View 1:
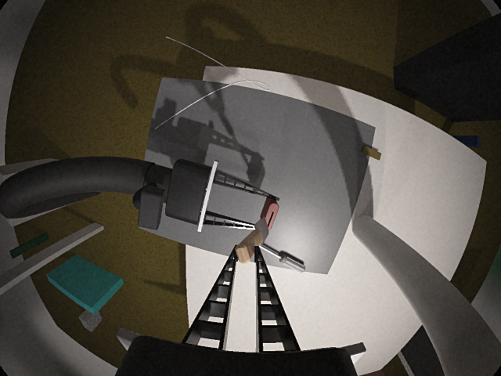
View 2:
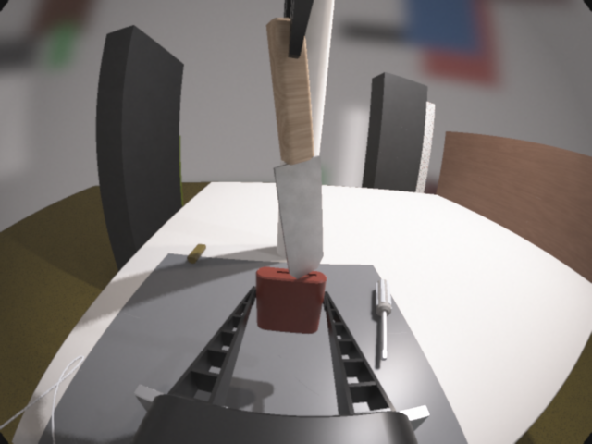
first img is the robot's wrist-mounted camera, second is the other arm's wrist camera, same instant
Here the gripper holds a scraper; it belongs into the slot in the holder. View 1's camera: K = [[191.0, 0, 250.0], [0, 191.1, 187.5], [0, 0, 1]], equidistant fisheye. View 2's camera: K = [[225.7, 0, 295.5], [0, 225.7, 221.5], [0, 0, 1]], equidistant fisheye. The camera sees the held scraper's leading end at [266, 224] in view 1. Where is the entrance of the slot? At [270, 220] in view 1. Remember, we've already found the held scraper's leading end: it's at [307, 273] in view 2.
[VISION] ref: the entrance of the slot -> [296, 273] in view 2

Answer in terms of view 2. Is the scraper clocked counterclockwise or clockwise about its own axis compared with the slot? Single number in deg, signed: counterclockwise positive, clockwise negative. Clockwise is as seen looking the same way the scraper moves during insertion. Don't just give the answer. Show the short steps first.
Across its tip, its midline runs from [297, 279] to [317, 268]
Matched to the slot, that would run from [295, 273] to [319, 273]
So it's rolled about 35° counterclockwise
Answer: 35
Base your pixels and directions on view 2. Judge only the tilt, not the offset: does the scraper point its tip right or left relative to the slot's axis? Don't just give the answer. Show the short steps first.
Tip at [307, 273]
50 mm back along its center line: [301, 205]
If it were straight, that would be at [315, 196]
The difference has a component of 12.4 px left
At about 1.84 px/mm, that's 12.4 / 1.84 = 6.7 mm
Its back end leans asin(6.7 / 50) = 8° that way, so its tip points right
Answer: right
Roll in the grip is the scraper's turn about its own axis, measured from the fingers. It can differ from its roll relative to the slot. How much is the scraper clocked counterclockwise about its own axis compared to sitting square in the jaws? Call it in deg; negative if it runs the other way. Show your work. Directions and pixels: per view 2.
Across its tip, its midline runs from [297, 279] to [317, 268]
Square in the fingers, that would run from [295, 276] to [319, 270]
So it's rolled about 20° counterclockwise
Answer: 20
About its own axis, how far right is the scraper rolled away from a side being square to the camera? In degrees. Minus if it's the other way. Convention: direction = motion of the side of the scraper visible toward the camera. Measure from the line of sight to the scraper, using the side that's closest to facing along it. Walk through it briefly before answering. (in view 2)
Across its tip, its midline runs from [297, 279] to [317, 268]
Square to the camera, that would run from [295, 274] to [319, 272]
So it's rolled about 32° right
Answer: 32
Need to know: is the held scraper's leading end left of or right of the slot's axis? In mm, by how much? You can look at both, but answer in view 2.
right, 7.0 mm
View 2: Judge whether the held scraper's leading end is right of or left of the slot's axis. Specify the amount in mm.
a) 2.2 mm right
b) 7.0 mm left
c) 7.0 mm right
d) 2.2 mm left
c
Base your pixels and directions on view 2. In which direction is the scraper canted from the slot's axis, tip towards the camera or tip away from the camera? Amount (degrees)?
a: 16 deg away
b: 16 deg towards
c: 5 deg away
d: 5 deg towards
a
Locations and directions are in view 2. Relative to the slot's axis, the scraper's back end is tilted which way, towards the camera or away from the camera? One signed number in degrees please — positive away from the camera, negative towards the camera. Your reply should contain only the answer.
-16
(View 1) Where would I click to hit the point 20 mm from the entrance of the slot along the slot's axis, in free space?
[271, 225]
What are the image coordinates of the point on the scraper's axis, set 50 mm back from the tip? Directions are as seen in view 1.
[261, 231]
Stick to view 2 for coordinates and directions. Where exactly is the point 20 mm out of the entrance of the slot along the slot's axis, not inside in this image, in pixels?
[299, 246]
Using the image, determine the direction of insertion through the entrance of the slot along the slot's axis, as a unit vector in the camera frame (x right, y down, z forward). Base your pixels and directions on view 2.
[-0.07, 0.95, 0.30]
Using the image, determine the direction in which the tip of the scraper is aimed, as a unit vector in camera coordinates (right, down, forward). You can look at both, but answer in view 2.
[0.09, 0.83, 0.54]
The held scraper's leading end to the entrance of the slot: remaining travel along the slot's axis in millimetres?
2.4 mm
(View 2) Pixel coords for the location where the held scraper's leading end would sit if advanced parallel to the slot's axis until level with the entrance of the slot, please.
[307, 276]
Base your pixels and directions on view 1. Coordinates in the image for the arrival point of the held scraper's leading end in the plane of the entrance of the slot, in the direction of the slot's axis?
[266, 223]
